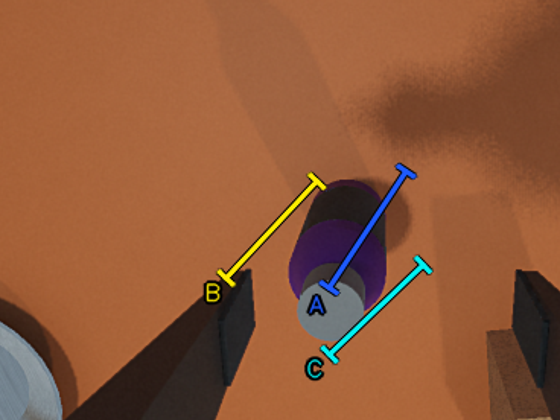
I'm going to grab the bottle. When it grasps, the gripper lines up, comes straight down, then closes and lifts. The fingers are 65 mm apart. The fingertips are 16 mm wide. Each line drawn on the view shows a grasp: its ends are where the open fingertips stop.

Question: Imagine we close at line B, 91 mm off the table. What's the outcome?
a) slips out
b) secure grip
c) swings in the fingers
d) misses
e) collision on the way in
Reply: d
